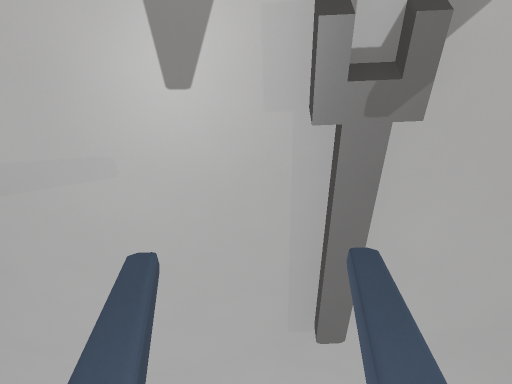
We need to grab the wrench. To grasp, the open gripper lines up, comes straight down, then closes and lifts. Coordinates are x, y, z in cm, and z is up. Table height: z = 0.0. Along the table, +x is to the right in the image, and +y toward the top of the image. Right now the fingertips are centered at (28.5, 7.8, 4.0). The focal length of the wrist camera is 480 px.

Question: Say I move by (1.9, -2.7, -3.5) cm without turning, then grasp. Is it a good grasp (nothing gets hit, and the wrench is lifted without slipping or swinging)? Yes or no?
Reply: Yes

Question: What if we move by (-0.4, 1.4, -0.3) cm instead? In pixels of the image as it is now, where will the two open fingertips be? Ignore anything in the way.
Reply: (129, 212) and (333, 208)

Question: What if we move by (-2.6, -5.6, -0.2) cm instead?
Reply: (102, 358) and (240, 355)
